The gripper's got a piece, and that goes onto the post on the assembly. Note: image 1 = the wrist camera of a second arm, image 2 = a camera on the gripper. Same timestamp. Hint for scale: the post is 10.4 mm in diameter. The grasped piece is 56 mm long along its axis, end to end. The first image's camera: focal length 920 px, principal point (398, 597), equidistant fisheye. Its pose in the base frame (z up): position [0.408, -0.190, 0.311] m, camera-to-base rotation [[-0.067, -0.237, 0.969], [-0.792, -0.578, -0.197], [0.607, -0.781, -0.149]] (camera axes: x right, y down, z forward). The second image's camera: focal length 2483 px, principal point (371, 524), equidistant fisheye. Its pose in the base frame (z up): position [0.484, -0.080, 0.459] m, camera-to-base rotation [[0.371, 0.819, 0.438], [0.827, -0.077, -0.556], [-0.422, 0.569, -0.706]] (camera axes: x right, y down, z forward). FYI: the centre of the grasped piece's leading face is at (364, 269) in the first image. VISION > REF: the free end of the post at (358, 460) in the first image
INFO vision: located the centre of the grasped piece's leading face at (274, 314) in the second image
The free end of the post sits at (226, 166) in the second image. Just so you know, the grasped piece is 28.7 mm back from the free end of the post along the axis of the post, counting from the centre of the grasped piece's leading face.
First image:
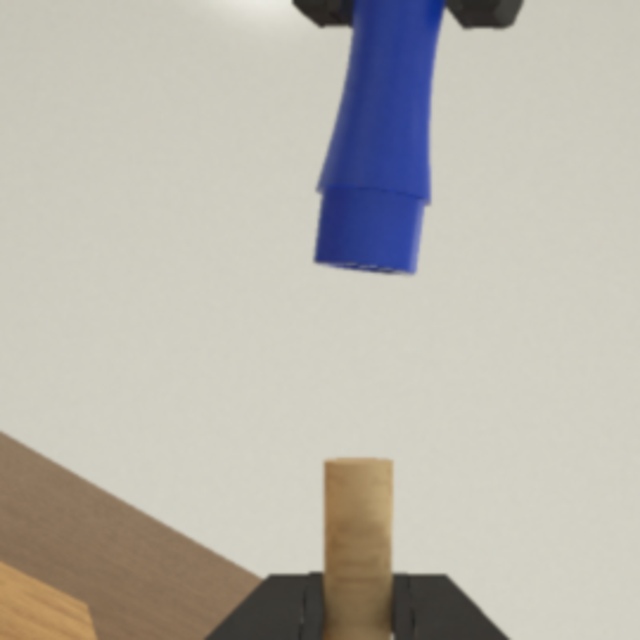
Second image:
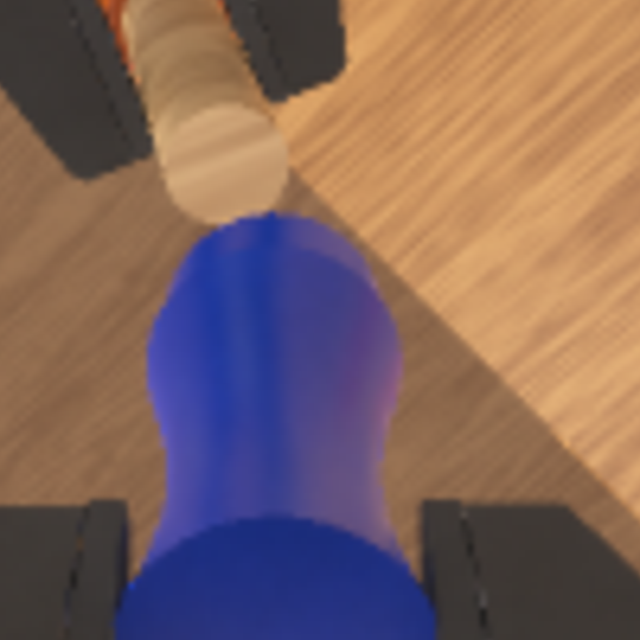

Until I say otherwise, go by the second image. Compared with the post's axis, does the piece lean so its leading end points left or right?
Right
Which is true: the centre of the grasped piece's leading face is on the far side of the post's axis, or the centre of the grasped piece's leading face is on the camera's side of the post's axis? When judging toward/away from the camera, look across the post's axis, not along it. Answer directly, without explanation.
Far side
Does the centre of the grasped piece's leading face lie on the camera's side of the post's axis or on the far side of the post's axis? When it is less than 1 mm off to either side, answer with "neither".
Far side
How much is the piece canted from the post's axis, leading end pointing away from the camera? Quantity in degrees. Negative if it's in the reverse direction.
3
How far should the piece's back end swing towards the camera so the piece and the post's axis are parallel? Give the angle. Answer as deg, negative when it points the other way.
-3
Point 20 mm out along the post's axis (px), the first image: (359, 325)
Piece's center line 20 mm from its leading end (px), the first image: (380, 140)
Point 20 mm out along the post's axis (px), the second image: (254, 239)
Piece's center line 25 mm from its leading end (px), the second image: (274, 444)
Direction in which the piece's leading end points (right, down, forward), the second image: [-0.04, -0.41, 0.91]
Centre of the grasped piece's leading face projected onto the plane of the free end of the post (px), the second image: (232, 199)
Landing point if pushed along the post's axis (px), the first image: (362, 458)
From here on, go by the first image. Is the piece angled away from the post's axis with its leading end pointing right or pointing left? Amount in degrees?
6° left
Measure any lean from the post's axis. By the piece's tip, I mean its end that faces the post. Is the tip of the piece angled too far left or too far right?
Too far left
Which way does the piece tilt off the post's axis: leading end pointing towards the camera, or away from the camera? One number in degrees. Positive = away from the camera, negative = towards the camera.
3
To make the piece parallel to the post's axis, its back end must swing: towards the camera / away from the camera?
Away
